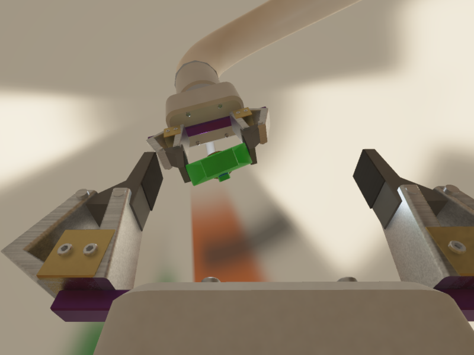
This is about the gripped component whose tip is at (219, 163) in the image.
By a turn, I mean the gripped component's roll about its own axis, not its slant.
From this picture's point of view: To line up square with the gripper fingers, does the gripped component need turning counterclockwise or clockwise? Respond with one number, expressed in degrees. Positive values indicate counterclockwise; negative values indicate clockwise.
-6.5
